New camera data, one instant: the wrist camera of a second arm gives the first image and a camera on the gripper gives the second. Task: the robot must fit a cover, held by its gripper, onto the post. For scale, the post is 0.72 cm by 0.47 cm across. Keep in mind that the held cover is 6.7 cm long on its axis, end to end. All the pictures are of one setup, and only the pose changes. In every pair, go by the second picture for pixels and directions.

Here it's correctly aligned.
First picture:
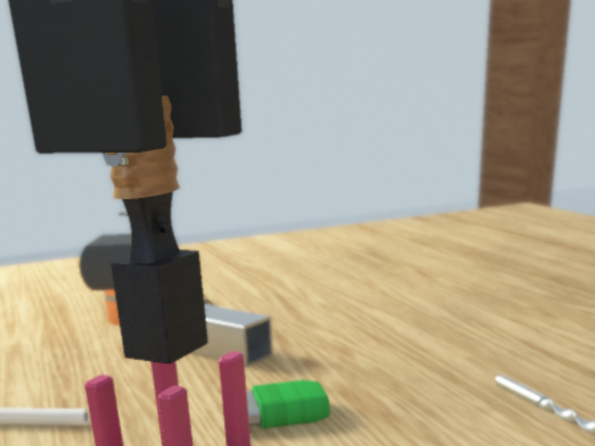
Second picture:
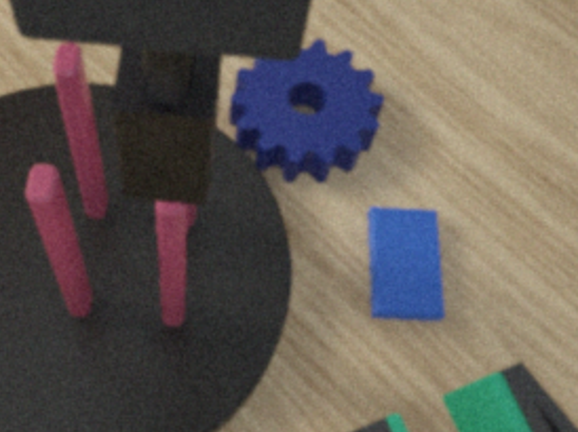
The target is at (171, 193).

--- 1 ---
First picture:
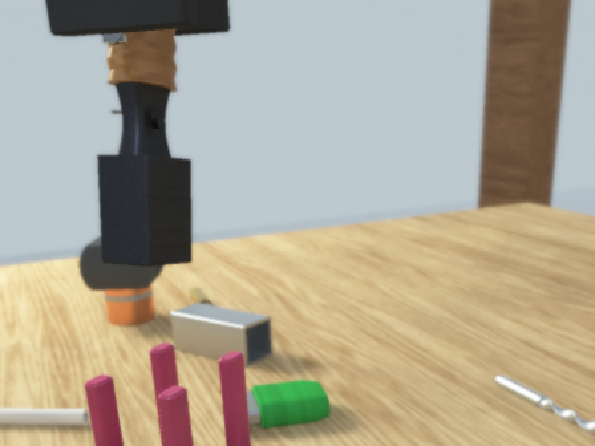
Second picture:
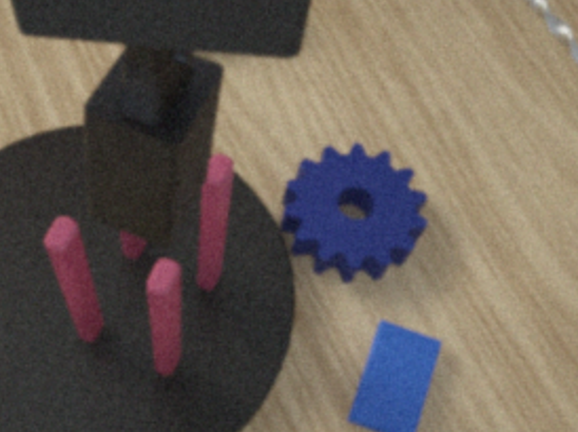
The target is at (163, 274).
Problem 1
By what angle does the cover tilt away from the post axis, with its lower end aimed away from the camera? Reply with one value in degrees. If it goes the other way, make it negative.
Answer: -8
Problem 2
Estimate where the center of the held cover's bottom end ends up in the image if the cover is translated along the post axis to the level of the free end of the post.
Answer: (155, 280)

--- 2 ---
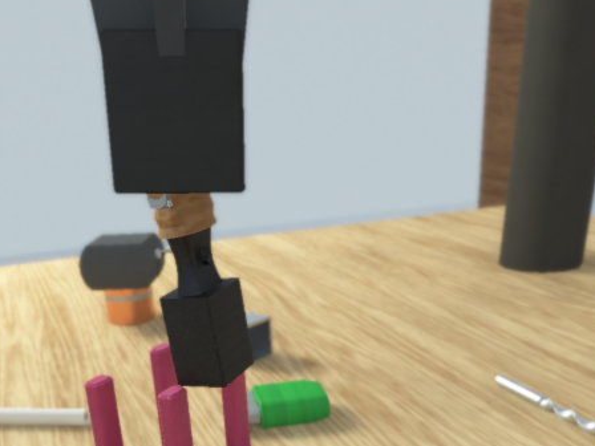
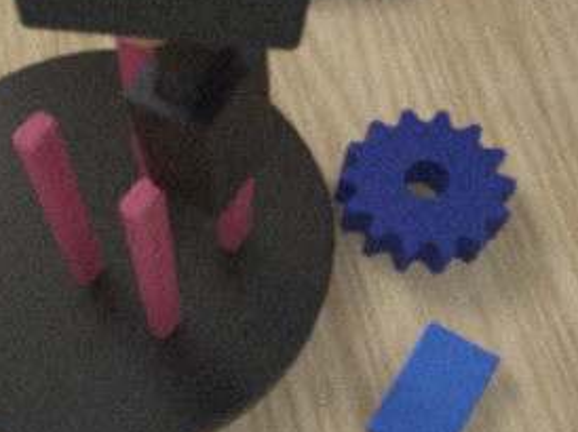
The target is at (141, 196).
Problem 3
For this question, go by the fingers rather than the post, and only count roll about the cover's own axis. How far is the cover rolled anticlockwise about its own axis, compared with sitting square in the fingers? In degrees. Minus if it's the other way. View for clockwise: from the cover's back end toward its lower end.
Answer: -27
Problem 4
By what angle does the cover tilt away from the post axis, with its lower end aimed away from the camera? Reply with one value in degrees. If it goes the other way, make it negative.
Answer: -1
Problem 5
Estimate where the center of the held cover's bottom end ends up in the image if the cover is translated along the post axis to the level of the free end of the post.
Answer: (212, 168)

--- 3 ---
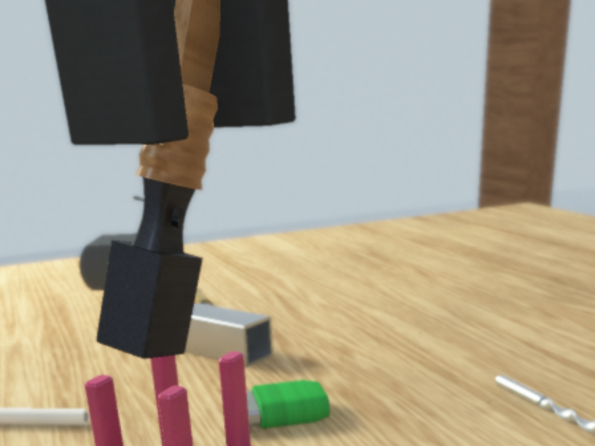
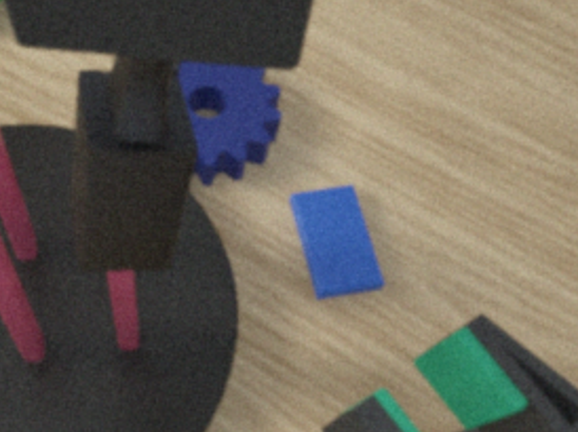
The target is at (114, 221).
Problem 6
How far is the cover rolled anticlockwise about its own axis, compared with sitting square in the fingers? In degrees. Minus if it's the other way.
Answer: 13
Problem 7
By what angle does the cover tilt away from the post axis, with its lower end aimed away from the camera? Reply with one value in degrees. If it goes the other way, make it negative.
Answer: -15
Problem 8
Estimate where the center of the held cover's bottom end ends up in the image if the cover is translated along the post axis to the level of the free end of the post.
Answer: (124, 273)
